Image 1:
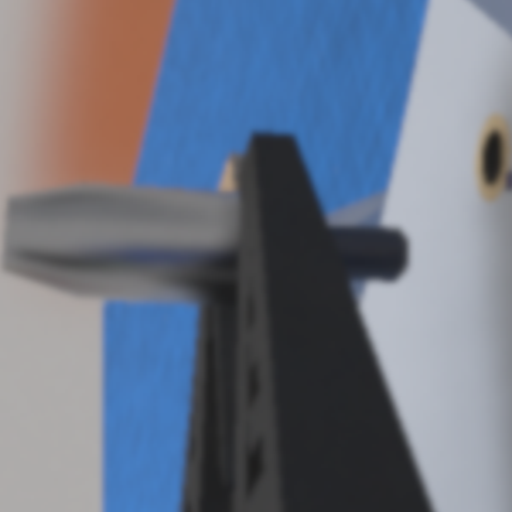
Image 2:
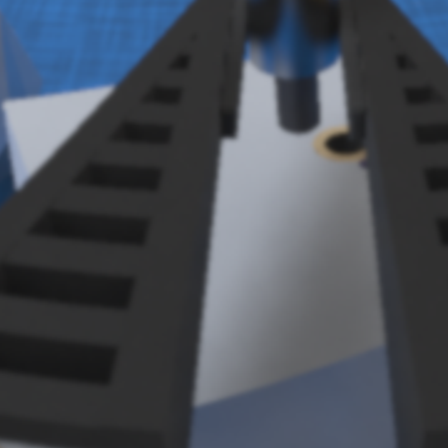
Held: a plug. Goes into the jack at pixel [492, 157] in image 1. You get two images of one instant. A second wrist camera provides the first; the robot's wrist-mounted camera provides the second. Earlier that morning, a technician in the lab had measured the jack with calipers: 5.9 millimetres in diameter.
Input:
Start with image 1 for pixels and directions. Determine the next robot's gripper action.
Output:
Tilt the plug's tail end 3° towards the camera, pivoting on its leading end. Move the plug 10 mm up in the image. Then slide it straight in.
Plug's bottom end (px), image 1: [404, 254]
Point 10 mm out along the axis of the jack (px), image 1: [398, 151]
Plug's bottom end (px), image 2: [299, 126]
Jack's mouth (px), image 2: [345, 143]
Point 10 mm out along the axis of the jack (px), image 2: [347, 85]
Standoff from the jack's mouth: 9 mm
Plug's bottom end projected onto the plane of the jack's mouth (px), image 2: [299, 177]
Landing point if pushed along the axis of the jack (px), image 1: [486, 258]
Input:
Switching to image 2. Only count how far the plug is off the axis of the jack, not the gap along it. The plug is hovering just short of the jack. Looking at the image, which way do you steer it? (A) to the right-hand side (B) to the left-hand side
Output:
A
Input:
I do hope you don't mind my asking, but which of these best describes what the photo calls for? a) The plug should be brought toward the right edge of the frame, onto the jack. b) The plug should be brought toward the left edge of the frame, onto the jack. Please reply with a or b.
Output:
a
